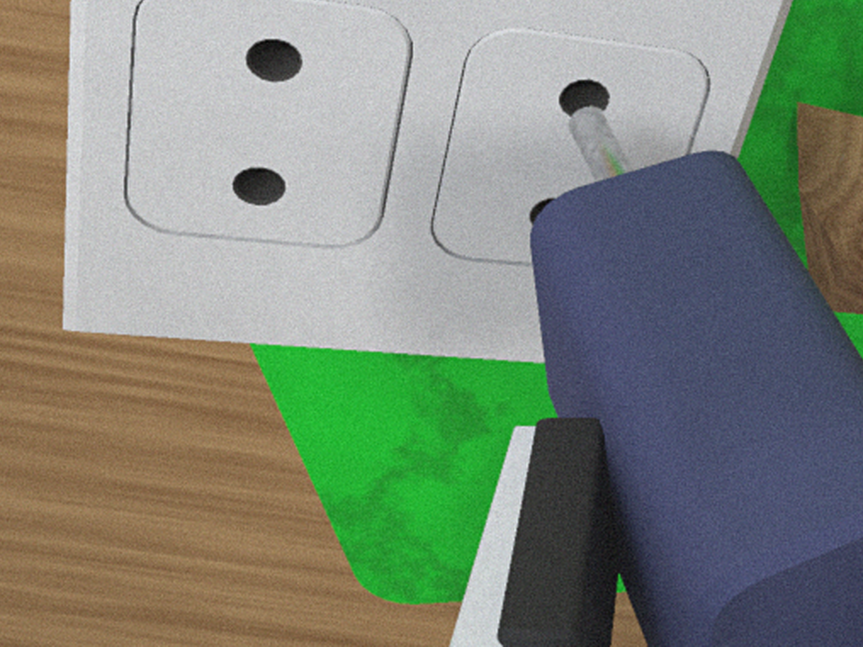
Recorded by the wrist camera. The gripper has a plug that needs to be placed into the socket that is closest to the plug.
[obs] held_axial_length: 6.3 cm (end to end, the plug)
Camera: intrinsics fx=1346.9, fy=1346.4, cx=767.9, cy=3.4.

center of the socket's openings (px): x=568, y=159
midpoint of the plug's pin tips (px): x=589, y=177
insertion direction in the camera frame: [-0.17, -0.55, 0.82]
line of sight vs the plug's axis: 46 degrees
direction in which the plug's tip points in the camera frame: [-0.42, -0.56, 0.72]
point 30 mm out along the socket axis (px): x=581, y=339
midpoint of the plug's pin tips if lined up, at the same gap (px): x=571, y=198
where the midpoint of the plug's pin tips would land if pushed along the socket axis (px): x=586, y=139
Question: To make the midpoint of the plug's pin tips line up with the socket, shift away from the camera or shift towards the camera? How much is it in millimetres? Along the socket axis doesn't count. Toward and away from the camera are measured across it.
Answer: 3.0 mm away
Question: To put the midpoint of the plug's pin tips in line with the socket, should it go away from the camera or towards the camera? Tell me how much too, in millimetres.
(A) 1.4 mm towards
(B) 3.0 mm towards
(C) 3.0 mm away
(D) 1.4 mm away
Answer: C
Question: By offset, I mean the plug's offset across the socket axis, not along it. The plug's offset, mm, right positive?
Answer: 2.4 mm
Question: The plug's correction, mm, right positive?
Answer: -2.4 mm
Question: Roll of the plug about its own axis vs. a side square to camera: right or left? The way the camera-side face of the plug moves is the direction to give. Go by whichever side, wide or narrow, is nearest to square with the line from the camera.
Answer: right
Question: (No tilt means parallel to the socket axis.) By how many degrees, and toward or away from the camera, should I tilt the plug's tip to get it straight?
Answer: 3 degrees, away from the camera.
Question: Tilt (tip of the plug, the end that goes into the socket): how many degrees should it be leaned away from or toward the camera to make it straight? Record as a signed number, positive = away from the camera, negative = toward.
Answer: 3°
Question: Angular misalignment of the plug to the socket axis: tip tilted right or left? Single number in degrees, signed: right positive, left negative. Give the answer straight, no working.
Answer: -15
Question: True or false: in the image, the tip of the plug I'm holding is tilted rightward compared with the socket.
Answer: False
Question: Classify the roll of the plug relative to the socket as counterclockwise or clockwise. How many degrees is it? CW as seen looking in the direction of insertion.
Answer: 16 degrees counterclockwise
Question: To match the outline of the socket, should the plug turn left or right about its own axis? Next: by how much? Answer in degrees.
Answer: 16 degrees right
